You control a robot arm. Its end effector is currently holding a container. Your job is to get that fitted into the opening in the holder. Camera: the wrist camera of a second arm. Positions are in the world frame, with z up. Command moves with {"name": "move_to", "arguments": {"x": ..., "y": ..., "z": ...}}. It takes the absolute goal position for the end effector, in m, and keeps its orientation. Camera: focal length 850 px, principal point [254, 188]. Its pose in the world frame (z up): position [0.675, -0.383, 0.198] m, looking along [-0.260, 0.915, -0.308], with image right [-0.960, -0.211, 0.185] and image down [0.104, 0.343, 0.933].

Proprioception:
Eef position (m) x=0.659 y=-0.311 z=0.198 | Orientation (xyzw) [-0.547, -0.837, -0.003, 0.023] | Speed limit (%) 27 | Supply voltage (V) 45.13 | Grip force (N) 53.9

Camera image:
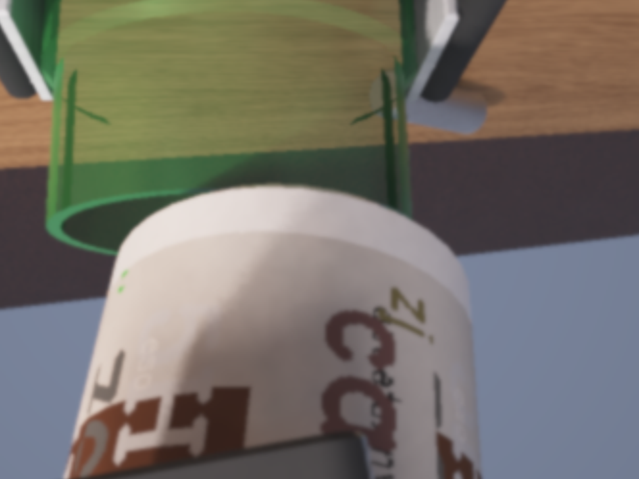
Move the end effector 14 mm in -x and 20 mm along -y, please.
{"name": "move_to", "arguments": {"x": 0.645, "y": -0.331, "z": 0.198}}
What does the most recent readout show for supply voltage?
45.13 V
